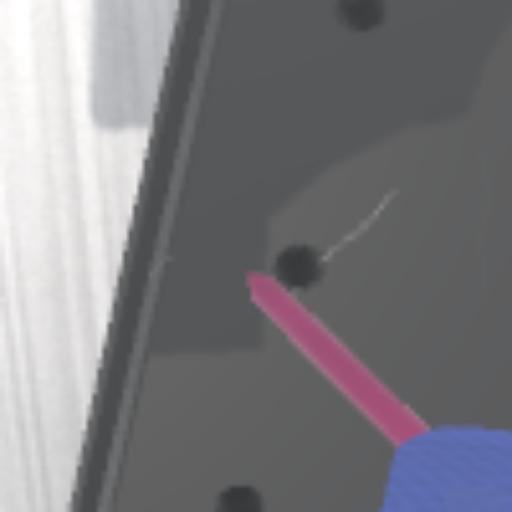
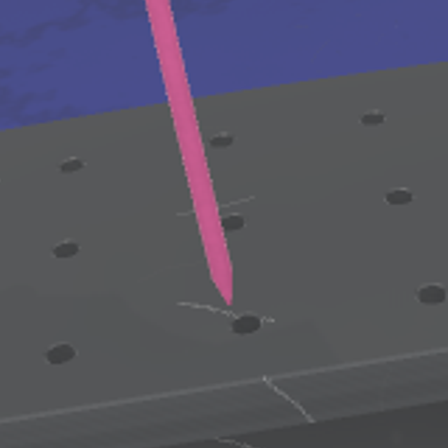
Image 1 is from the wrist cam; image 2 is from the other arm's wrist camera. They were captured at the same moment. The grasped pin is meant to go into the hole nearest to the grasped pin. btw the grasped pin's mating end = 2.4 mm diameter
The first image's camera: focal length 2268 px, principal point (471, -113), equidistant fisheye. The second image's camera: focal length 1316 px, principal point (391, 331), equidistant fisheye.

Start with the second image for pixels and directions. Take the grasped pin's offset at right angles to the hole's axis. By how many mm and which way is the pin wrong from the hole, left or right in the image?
1.4 mm left
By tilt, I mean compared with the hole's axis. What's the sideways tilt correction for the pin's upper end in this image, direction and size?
Right, 4°
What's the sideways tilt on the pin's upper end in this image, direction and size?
Left, 4°
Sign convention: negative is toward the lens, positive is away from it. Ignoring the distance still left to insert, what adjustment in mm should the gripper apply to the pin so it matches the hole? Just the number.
4.8
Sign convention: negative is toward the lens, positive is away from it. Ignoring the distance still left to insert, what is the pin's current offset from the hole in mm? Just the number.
-4.8
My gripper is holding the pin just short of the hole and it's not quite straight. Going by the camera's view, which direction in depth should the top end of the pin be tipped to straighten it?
Toward the camera
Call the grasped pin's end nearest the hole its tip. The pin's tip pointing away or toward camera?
toward
